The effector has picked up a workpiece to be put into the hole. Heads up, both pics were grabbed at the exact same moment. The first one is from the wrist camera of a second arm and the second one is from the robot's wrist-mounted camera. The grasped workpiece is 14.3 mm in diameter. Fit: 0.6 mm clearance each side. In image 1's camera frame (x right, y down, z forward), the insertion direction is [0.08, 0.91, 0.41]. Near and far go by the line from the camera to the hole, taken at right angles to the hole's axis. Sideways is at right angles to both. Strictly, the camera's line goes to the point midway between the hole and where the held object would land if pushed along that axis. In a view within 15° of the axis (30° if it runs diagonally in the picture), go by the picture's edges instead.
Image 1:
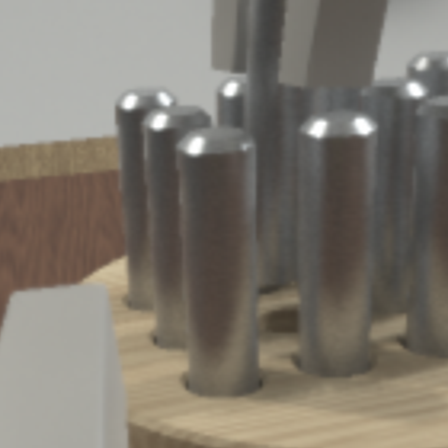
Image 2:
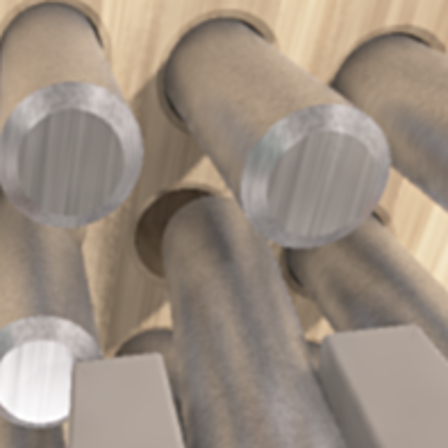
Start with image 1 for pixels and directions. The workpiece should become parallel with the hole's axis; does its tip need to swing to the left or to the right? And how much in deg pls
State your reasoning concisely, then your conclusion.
Tip at (270, 279)
50 mm back along its center line: (282, 56)
If it were straight, that would be at (267, 53)
The difference has a component of 14.6 px to the right
At about 4.96 px/mm, that's 14.6 / 4.96 = 2.9 mm
Its rear end leans asin(2.9 / 50) = 3° that way, so its tip points to the left
Answer: 3° right
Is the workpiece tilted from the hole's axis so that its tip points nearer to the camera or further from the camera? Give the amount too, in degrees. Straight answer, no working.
4° further
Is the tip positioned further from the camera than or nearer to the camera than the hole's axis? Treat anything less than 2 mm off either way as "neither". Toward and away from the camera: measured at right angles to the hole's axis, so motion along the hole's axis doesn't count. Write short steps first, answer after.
Image 1: tip at (270, 279), hole at (288, 317)
Image 2: tip at (211, 238), hole at (184, 238)
Let g be the gap along the axis, d the offset away from image 1's camera, and s the offset to the right in image 1
s ≈ -4.0 mm
In image 1 it looks 8.7 mm out along the axis: 0.92 g + 0.39 d = 8.7
In image 2 it looks 1.7 mm out along the axis: 0.39 g + 0.76 d + 0.52 s = 1.7
Solving: g = 9.4 mm, d = 0.2 mm
Answer: neither
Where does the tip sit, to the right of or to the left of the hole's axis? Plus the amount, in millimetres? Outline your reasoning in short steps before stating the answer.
Tip at (270, 279), hole at (288, 317)
Gap along the axis ≈ 9.4 mm
Pushed straight in, it lands at (270, 317)
Its miss has a component of 17.5 px to the left
Scale that way ≈ 4.4 px/mm
Offset = 17.5 / 4.4 = 4.0 mm
Answer: 4.0 mm left
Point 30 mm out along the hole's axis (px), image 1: (287, 190)
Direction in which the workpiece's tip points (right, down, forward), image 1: [0.03, 0.87, 0.49]
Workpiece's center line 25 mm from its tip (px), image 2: (229, 313)
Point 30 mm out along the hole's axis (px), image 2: (222, 320)
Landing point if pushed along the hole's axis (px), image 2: (199, 216)
